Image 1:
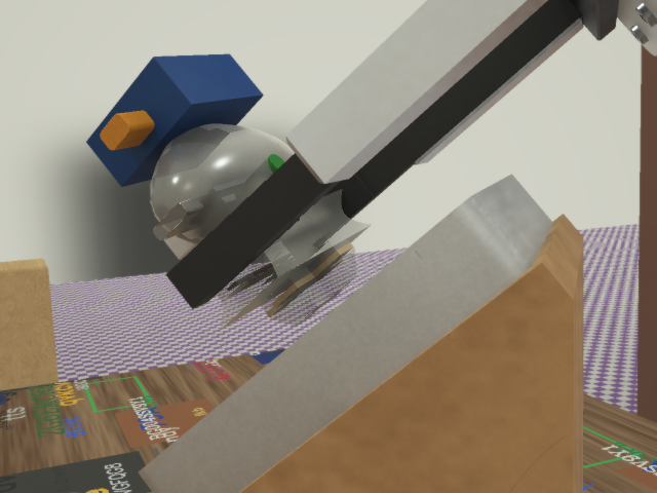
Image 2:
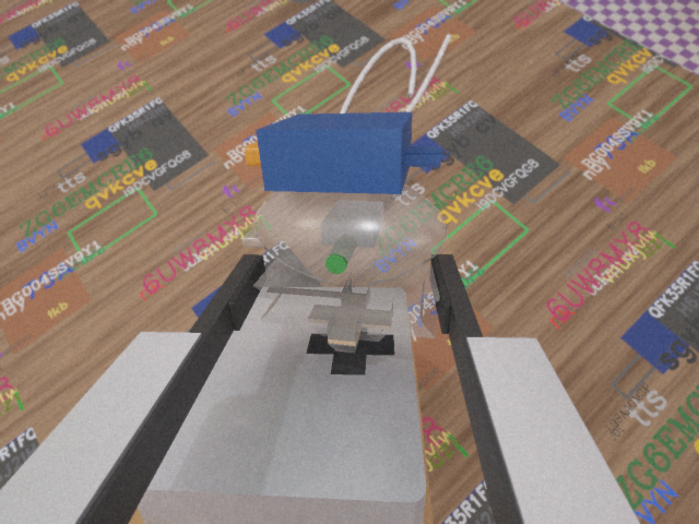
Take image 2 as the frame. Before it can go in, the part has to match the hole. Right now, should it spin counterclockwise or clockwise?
counterclockwise

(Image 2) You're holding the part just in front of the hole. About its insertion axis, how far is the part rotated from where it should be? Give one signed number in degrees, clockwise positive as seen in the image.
+8°

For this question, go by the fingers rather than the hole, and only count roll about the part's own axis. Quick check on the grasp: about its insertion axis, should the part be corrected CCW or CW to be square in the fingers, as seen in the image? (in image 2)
CCW
